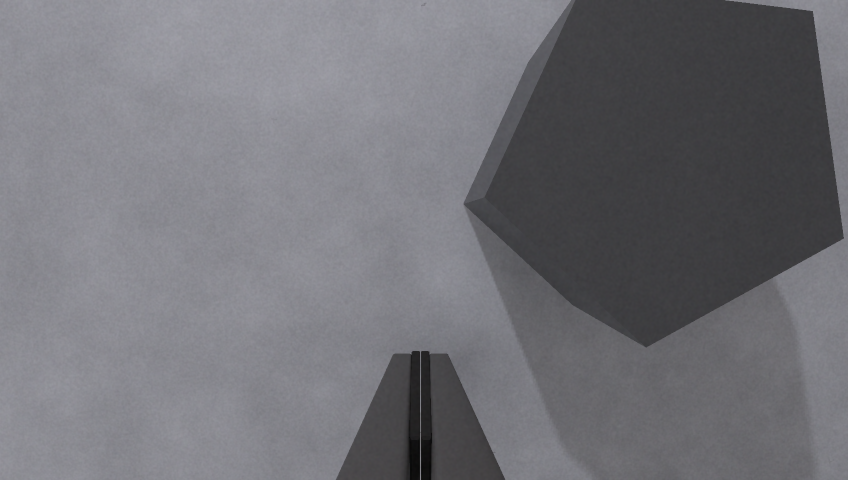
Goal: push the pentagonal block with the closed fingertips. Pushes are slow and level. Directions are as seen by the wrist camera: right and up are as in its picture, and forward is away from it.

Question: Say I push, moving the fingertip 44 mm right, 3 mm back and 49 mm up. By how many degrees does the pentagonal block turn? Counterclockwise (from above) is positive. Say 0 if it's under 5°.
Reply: 0
